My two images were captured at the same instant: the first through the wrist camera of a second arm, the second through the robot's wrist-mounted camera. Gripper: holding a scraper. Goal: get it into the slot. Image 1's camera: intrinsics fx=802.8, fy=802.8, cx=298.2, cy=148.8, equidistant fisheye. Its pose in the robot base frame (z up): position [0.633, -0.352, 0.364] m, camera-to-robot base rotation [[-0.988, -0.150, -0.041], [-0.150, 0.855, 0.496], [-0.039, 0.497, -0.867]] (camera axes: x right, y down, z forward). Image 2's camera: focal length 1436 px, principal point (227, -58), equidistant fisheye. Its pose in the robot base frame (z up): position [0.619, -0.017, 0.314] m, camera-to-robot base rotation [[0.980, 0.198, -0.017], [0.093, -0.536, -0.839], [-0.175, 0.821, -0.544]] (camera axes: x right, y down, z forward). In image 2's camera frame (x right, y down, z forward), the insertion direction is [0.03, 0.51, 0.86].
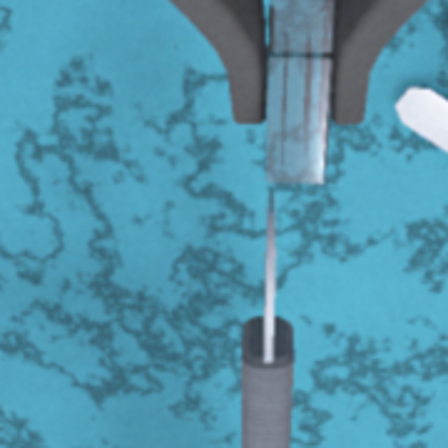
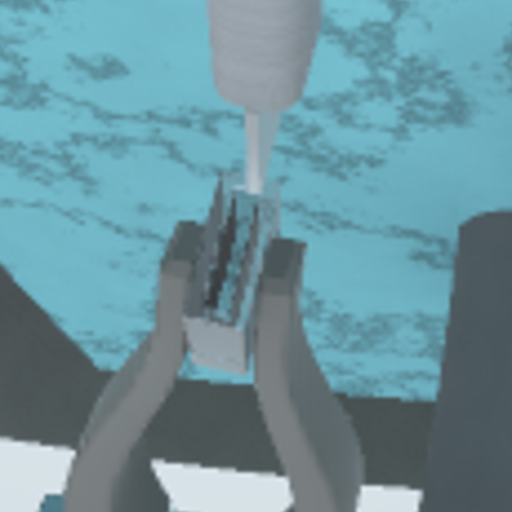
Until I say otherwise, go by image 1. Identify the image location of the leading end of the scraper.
(271, 200)
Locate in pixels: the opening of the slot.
(293, 148)
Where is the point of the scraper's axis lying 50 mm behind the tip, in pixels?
(267, 360)
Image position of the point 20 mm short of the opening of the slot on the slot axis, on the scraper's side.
(290, 229)
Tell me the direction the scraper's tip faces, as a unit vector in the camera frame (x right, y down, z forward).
[0.04, -0.89, -0.45]
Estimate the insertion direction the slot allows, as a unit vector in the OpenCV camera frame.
[0.04, -0.89, -0.45]
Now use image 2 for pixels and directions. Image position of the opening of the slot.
(232, 247)
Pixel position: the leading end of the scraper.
(268, 154)
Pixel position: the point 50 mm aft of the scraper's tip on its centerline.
(268, 26)
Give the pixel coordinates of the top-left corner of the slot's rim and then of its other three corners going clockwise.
(235, 188), (258, 193), (229, 308), (204, 303)
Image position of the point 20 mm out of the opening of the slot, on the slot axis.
(229, 212)
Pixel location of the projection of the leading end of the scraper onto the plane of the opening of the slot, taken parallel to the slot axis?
(268, 192)
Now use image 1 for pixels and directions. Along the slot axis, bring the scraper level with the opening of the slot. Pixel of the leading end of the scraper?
(274, 123)
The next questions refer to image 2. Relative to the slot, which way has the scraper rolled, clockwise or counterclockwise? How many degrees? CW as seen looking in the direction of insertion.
clockwise, 0.5°
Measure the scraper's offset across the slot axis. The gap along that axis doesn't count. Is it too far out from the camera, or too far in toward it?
Too far out from the camera, 10.8 mm.
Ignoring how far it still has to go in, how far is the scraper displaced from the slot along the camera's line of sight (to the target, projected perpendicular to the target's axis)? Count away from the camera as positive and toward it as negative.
+10.8 mm
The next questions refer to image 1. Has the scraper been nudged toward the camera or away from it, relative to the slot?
Away from it
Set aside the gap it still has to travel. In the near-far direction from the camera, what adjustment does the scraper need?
Move it nearer the camera.
